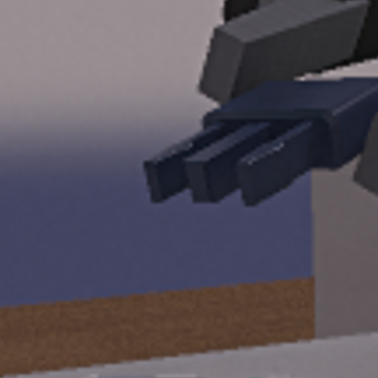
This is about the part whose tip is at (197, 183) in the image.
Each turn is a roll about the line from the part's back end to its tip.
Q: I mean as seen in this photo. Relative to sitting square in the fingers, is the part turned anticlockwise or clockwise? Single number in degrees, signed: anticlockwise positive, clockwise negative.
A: 28
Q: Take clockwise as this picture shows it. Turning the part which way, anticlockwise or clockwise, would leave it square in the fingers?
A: clockwise
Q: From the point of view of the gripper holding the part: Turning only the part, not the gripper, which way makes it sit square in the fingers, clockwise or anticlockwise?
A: anticlockwise
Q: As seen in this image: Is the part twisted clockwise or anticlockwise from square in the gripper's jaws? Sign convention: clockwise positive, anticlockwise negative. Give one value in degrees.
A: -28
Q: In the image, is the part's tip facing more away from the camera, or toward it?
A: toward
